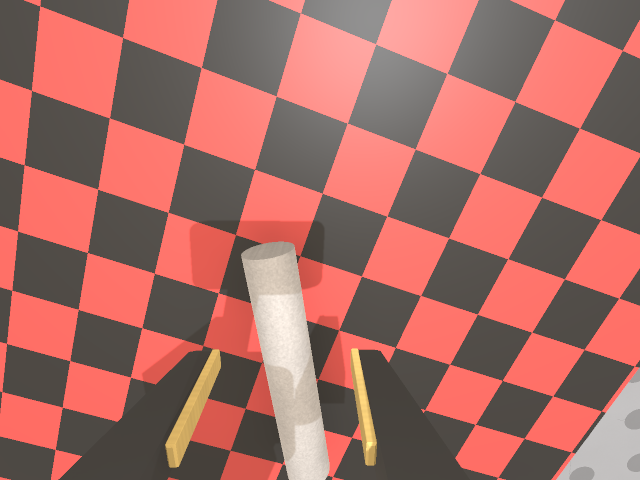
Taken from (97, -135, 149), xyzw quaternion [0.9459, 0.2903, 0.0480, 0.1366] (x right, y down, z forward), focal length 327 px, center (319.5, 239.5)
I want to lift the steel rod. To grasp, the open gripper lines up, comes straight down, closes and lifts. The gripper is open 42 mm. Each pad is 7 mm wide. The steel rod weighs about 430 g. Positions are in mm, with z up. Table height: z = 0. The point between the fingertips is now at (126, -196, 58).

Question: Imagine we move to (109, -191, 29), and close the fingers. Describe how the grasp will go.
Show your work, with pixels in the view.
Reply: Open fingertips: (208, 282) and (314, 281)
Their height above the table: 29 mm
Way in: clear.
Between the pads: nothing. They close 5 mm short of it.
Answer: The fingers miss it, and close on air.

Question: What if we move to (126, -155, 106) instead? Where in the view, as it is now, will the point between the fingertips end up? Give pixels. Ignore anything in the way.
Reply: (401, 361)

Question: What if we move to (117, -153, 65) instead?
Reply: (341, 245)

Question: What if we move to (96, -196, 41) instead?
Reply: (218, 286)

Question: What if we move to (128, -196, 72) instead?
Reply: (288, 390)

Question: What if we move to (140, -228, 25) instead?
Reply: (280, 376)

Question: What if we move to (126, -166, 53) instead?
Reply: (337, 281)

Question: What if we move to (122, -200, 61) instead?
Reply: (266, 366)
